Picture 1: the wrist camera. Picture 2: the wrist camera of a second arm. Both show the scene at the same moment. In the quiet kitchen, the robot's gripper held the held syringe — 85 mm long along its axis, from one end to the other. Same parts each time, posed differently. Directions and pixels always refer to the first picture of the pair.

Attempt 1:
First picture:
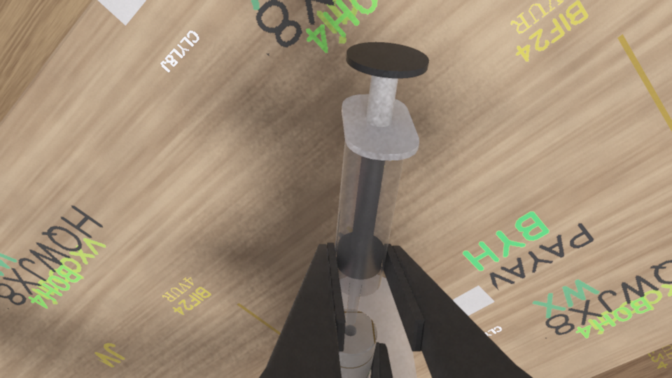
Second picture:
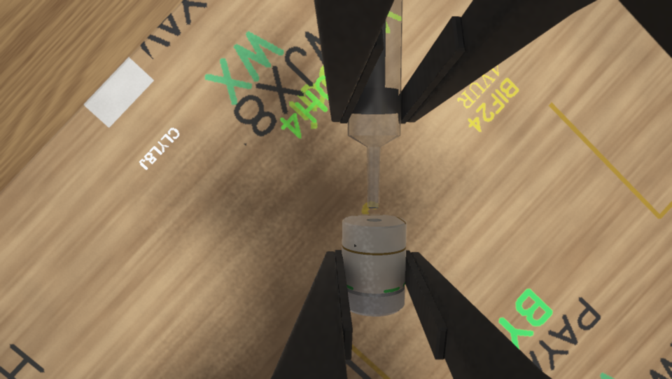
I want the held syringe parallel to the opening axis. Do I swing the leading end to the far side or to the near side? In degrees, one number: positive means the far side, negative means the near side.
+2

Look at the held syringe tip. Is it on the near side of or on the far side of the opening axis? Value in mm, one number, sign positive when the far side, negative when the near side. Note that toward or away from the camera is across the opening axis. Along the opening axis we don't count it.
+1

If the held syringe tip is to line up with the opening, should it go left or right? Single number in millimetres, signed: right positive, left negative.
0
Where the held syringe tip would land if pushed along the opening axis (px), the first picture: x=349, y=327
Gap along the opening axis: 3 mm

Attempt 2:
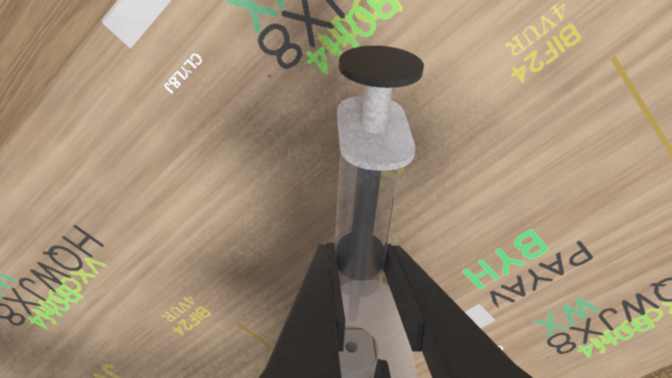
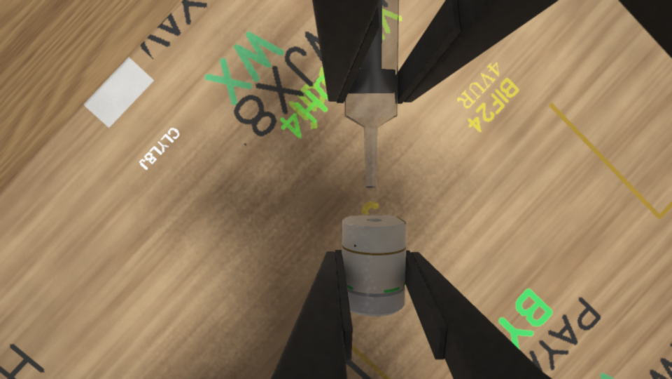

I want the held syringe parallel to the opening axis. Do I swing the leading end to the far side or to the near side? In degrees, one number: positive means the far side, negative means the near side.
-4

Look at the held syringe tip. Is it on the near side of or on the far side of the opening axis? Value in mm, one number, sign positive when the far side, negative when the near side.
+5

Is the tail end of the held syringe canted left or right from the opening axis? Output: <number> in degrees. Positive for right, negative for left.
-1

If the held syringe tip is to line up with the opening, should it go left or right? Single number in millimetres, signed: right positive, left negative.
+1
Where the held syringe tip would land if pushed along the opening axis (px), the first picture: x=350, y=334
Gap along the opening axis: 8 mm

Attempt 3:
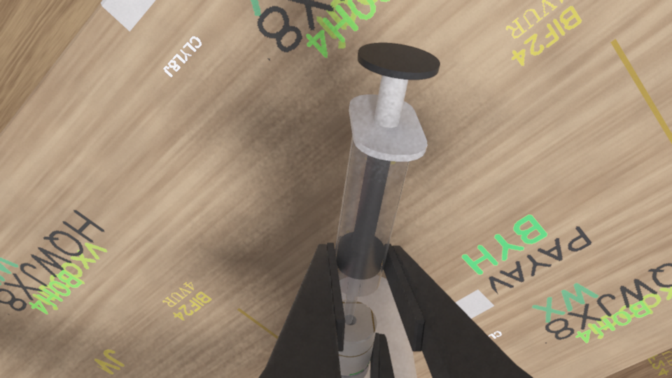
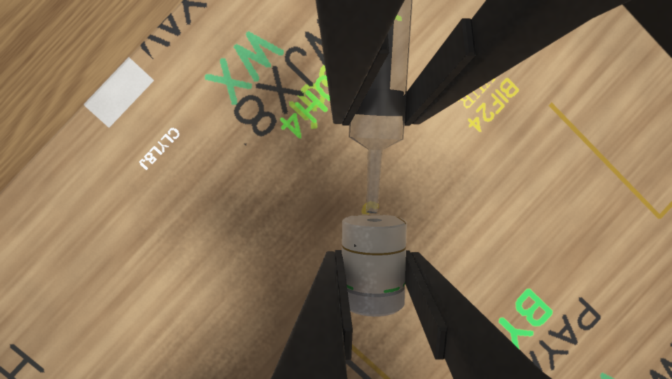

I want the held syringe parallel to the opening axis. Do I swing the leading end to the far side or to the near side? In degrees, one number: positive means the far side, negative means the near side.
+1

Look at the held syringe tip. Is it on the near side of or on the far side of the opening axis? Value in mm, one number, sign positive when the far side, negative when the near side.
-3

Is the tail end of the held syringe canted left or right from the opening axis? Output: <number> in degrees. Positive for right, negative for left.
+2

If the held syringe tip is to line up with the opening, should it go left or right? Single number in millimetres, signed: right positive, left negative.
+1
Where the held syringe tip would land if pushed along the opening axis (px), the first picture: x=346, y=326
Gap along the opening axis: 3 mm
